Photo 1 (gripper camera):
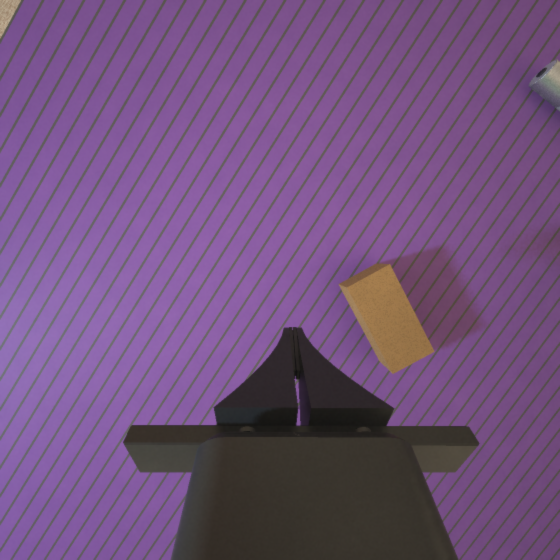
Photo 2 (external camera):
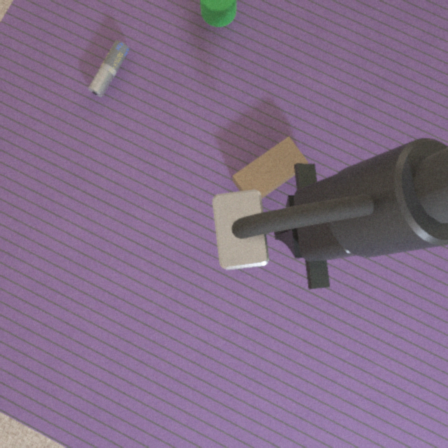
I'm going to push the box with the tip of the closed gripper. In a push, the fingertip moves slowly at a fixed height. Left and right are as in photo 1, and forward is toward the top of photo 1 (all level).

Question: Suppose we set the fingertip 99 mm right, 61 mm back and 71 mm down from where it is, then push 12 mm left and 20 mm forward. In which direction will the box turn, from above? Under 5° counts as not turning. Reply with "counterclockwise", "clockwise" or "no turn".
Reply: no turn
